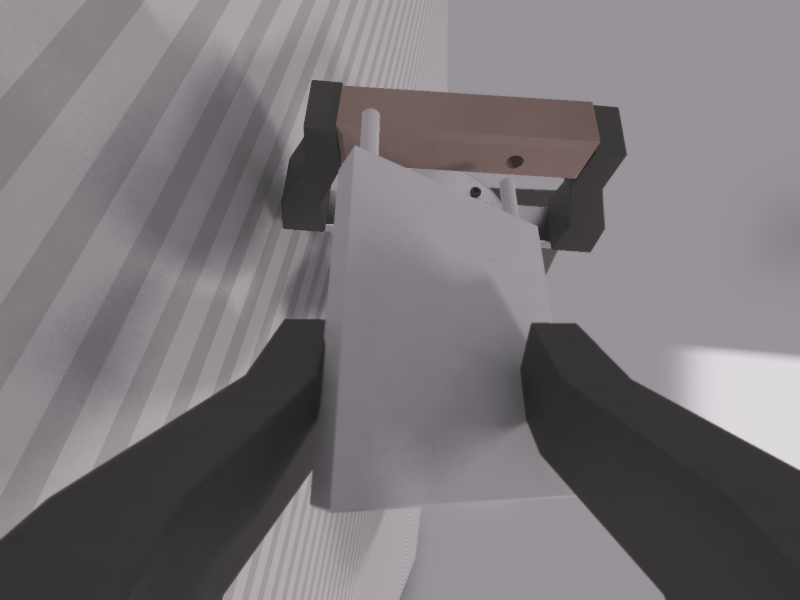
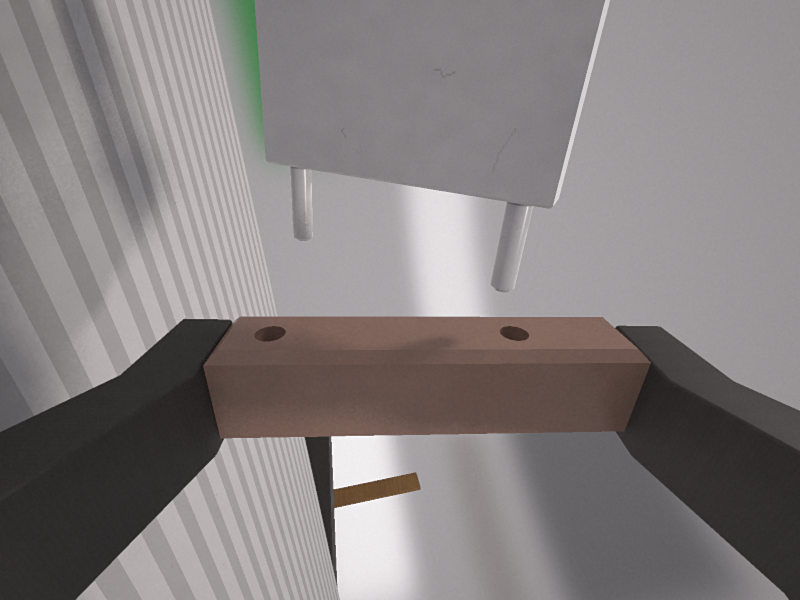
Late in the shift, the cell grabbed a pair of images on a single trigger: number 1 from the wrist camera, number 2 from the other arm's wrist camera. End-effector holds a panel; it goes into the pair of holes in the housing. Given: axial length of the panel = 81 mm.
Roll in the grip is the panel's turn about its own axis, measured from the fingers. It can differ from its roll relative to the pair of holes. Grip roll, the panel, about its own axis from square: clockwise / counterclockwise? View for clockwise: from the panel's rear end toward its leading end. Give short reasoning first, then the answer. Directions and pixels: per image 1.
Across its leading end, its midline runs from (363, 110) to (511, 183)
Square in the fingers, that would run from (353, 148) to (536, 153)
So it's rolled about 30° clockwise
So: clockwise
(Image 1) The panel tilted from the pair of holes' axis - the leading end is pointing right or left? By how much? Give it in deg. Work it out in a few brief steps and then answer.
Leading end at (445, 151)
50 mm back along its center line: (455, 335)
If it were straight, that would be at (444, 335)
The difference has a component of 11.8 px right
At about 4.85 px/mm, that's 11.8 / 4.85 = 2.4 mm
Its rear end leans asin(2.4 / 50) = 3° that way, so its leading end points left
So: 3° left
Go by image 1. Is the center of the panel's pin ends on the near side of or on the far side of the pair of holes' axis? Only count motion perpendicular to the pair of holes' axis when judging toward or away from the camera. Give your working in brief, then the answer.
Image 1: leading end at (445, 151), pair of holes at (441, 157)
Image 2: leading end at (391, 261), pair of holes at (394, 333)
Let g be the gap along the axis, d the offset away from image 1's camera, and s the offset to the right in image 1
s ≈ 1.1 mm
In image 1 it looks -1.5 mm out along the axis: 0.72 g + 0.69 d = -1.5
In image 2 it looks 14.1 mm out along the axis: 0.86 g - 0.5 d + 0.09 s = 14.1
Solving: g = 9.3 mm, d = -11.9 mm
So: near side
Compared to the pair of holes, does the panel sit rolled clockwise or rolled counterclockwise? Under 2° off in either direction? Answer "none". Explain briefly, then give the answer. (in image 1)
Across its leading end, its midline runs from (363, 110) to (511, 183)
Matched to the pair of holes, that would run from (353, 148) to (536, 153)
So it's rolled about 30° clockwise
So: clockwise
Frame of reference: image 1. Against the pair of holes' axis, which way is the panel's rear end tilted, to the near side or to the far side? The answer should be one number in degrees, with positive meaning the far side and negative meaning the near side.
1
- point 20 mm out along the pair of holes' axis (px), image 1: (440, 212)
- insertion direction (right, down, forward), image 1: [0.05, -0.92, 0.39]
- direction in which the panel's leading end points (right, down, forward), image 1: [0.01, -0.92, 0.39]
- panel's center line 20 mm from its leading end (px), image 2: (399, 152)
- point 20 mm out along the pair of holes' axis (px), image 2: (397, 222)
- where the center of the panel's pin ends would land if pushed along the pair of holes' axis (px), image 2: (390, 303)
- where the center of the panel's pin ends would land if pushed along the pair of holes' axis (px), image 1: (446, 124)
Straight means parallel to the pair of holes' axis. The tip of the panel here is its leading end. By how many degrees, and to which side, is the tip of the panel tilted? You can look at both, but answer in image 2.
3° to the left
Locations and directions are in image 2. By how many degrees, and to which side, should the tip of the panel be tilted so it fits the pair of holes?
3° to the right
